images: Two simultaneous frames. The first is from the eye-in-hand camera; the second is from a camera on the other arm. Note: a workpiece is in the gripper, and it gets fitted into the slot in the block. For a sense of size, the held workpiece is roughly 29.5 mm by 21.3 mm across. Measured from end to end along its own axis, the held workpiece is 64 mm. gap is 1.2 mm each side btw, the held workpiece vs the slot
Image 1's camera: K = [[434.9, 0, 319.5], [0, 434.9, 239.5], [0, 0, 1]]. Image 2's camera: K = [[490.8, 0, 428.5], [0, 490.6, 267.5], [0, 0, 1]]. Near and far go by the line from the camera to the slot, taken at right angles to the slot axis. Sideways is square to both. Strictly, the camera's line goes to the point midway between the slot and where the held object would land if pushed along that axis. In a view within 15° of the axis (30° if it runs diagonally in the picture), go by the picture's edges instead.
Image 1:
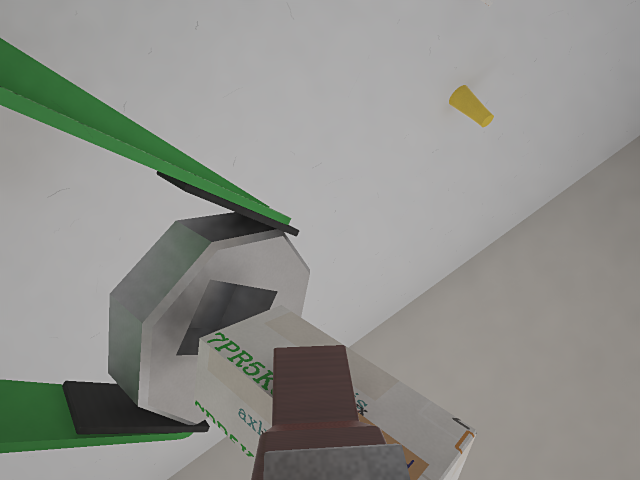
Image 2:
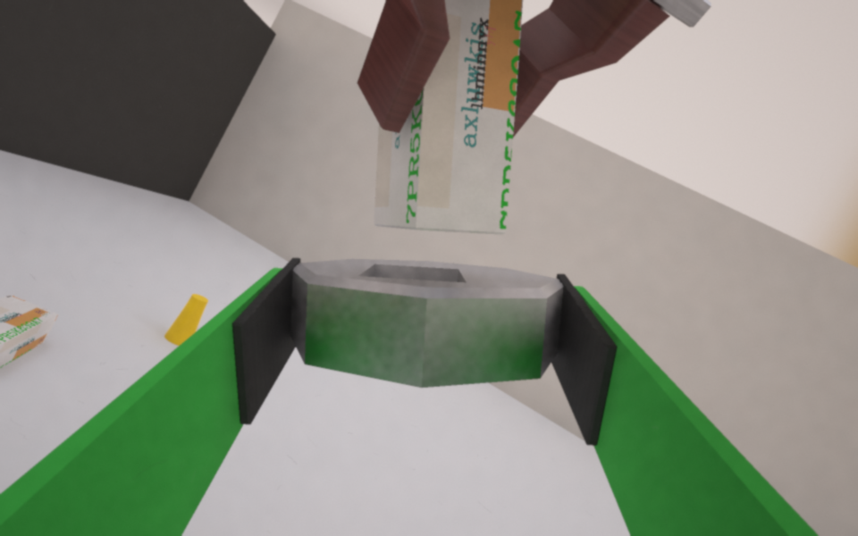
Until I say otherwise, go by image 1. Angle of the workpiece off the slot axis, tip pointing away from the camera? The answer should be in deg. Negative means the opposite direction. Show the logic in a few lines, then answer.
If it were straight, the workpiece would be seen about 55° from end-on
It's seen about 55° from end-on
Its rear end leans 55 - 55 = 0°
So: 0
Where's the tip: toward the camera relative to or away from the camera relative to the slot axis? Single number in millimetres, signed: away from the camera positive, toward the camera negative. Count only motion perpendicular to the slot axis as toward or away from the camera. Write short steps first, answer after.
Image 1: tip at (238, 350), slot at (231, 320)
Image 2: tip at (434, 230), slot at (414, 272)
Let g be the gap along the axis, d the offset away from image 1's camera, and s the offset downward in image 1
s ≈ 5.6 mm
In image 1 it looks 6.8 mm out along the axis: 0.79 g + 0.61 d - 0.02 s = 6.8
In image 2 it looks 10.3 mm out along the axis: 0.99 g + 0.09 d - 0.04 s = 10.3
Solving: g = 10.9 mm, d = -2.8 mm
So: -2.8
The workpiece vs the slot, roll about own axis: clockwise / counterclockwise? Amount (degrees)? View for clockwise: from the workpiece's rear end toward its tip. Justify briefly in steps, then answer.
Across its tip, its midline runs from (196, 369) to (274, 333)
Matched to the slot, that would run from (202, 350) to (268, 349)
So it's rolled about 23° counterclockwise
So: 23° counterclockwise
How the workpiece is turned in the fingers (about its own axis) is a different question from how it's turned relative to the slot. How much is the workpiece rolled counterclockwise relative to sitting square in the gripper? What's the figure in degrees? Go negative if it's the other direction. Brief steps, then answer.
Across its tip, its midline runs from (196, 369) to (274, 333)
Square in the fingers, that would run from (197, 379) to (274, 324)
So it's rolled about 15° clockwise
So: -15
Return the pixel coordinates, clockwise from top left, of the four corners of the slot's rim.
(210, 279), (277, 291), (249, 353), (175, 355)
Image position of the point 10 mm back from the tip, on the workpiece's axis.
(262, 368)
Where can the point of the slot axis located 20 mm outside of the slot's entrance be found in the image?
(276, 353)
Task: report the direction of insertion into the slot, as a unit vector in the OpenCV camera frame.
[-0.75, -0.37, 0.55]
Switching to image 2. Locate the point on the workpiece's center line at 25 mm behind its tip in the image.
(441, 123)
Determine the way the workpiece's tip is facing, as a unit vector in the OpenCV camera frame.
[-0.06, 0.99, 0.09]
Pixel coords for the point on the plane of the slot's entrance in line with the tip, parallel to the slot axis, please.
(431, 275)
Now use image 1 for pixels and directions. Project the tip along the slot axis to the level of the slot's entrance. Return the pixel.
(215, 332)
